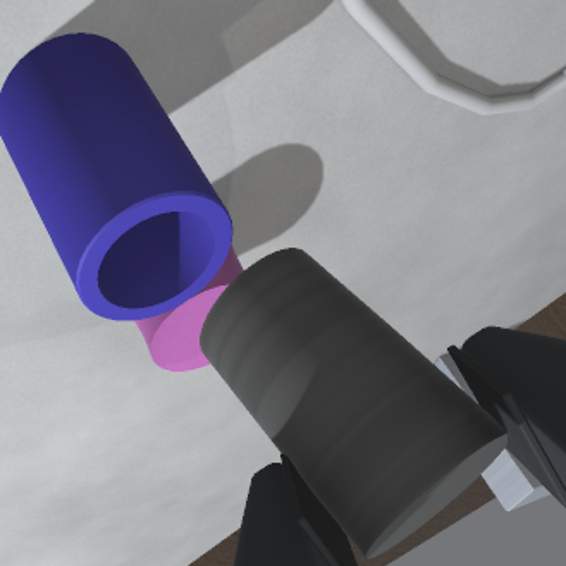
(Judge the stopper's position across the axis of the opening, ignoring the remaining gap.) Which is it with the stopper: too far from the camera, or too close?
Too close to the camera, 14.9 mm.

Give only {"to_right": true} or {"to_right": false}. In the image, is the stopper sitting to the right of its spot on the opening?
{"to_right": true}

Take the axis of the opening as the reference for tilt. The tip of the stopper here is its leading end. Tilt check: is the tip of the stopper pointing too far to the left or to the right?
left
